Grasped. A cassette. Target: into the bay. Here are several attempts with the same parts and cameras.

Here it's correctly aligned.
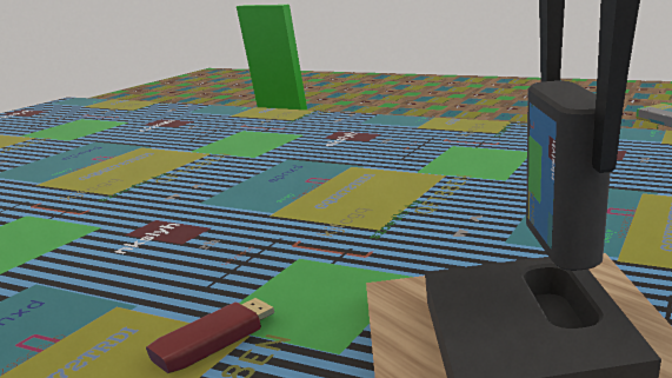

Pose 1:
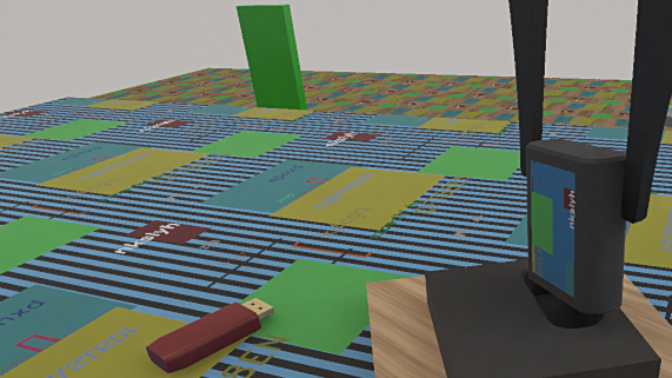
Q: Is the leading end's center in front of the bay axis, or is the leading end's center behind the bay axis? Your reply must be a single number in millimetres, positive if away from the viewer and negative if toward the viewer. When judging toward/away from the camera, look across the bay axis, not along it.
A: -4.5
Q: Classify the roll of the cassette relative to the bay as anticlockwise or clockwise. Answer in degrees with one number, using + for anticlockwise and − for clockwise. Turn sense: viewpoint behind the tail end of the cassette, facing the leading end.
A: +13

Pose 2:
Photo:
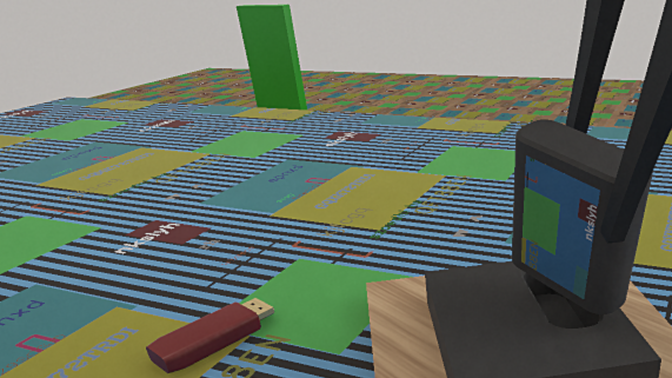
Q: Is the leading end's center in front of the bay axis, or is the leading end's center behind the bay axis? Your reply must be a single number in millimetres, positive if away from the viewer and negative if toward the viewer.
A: -8.5
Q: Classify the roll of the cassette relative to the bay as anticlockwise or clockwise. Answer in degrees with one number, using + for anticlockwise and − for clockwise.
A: +32

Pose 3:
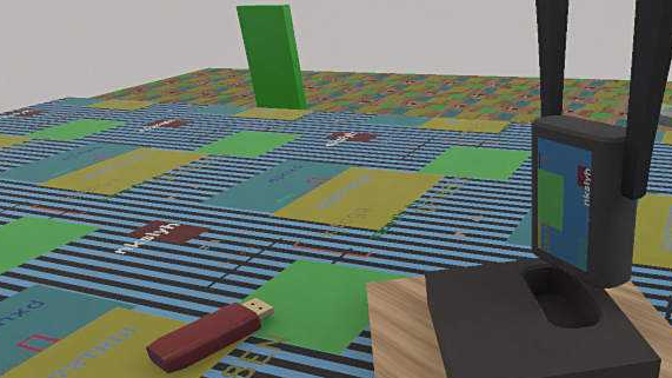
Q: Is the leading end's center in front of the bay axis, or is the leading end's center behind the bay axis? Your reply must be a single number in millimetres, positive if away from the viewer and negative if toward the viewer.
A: +6.4
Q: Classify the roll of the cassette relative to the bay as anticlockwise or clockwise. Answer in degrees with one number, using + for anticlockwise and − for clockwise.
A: +20

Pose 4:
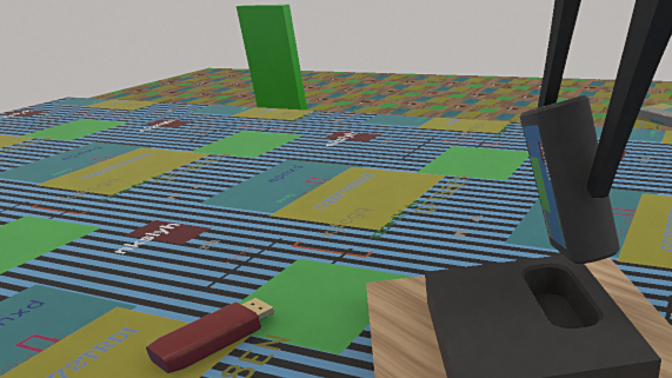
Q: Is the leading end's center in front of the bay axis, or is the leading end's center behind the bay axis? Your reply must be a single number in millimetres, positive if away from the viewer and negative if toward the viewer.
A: +2.7
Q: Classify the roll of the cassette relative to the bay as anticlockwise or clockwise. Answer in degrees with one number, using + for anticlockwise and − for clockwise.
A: -4

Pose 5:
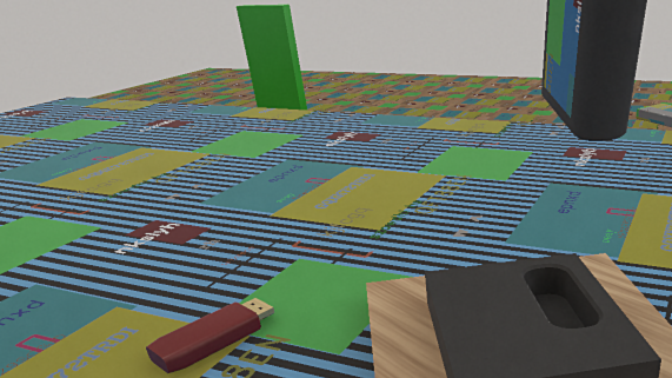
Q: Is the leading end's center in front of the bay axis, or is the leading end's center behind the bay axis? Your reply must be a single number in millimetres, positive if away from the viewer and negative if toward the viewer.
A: +3.9
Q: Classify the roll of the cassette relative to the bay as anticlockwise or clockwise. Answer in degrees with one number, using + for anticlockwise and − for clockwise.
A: -1

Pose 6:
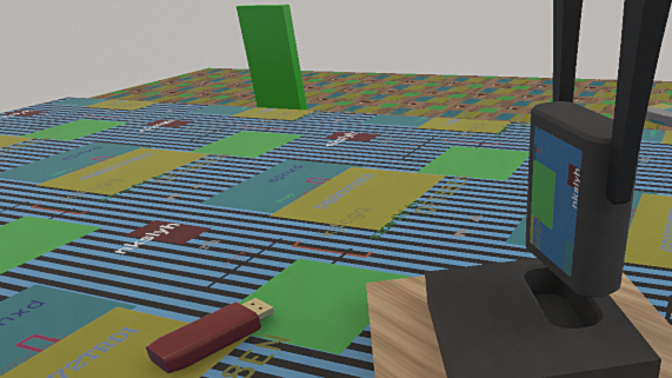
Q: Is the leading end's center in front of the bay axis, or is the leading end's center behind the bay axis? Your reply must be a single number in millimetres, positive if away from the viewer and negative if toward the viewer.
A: -7.8
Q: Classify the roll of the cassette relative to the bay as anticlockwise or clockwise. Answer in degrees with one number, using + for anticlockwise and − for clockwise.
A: +12

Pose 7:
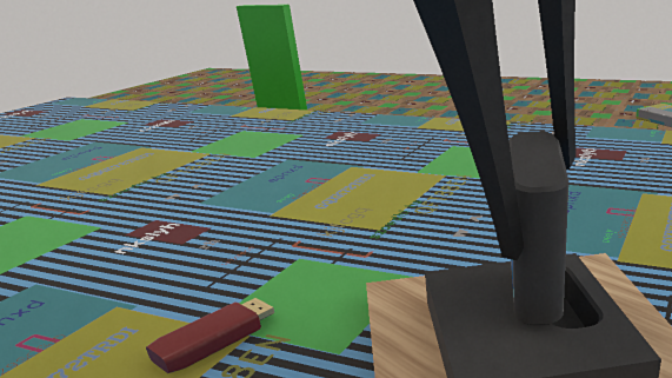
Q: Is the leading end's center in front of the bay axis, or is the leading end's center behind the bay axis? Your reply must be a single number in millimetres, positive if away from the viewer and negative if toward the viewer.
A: -3.6
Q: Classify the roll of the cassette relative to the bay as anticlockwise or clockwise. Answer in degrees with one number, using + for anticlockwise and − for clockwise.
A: -13
